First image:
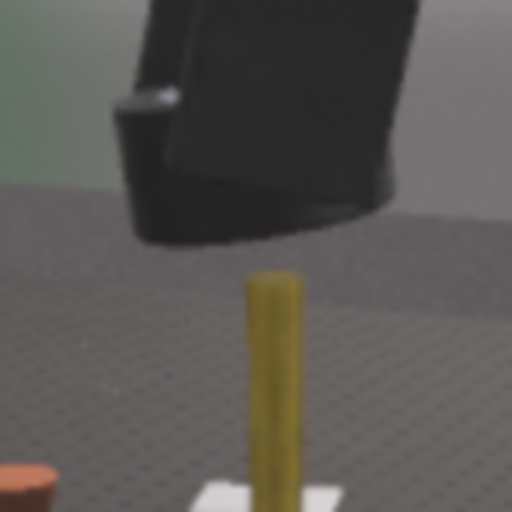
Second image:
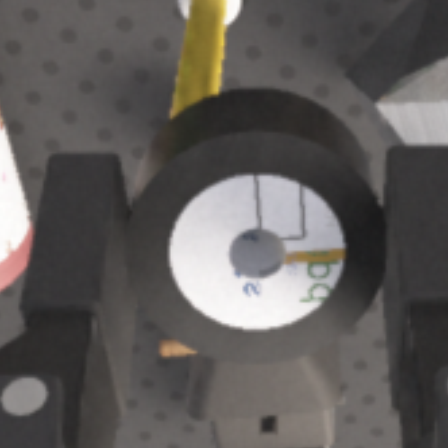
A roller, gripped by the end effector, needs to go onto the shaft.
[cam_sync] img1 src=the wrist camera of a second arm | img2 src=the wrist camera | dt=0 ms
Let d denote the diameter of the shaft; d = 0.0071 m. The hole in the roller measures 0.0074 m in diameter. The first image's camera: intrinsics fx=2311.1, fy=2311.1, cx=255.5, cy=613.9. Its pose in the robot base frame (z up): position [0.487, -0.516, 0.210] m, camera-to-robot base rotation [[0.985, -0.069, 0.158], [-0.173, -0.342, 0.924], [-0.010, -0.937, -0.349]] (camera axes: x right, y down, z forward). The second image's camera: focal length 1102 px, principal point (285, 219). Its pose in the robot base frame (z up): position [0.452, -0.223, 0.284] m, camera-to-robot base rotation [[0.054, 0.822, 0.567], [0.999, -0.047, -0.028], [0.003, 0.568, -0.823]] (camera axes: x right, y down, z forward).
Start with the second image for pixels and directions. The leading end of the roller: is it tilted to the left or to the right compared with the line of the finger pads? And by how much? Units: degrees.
left, 2°
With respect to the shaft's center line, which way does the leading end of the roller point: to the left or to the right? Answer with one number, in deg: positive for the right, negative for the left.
-1
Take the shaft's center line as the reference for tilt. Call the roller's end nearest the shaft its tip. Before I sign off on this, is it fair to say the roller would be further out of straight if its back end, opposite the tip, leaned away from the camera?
No
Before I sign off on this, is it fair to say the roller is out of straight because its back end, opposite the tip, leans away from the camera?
No
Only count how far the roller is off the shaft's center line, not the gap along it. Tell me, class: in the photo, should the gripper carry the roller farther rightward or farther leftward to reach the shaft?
It should carry it farther leftward.
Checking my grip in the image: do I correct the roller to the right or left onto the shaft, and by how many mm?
Left, 10.1 mm
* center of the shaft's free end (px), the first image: (275, 277)
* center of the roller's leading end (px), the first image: (266, 217)
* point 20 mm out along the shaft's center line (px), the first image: (274, 111)
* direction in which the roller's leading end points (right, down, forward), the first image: [0.16, 0.93, 0.32]
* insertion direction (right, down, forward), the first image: [0.01, 0.94, 0.35]
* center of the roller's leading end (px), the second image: (255, 198)
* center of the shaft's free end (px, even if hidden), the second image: (185, 176)
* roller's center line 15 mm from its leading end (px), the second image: (257, 247)
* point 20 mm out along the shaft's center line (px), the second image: (174, 259)
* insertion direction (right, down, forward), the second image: [0.00, -0.57, 0.82]
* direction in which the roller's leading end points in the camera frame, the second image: [-0.04, -0.44, 0.90]
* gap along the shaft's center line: 5.4 mm
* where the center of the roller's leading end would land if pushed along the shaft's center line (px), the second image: (255, 177)
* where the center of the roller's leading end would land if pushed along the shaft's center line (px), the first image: (266, 260)
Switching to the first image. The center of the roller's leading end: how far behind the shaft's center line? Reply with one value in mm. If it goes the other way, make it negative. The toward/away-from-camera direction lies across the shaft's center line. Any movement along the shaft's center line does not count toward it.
10.1
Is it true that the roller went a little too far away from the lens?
Yes
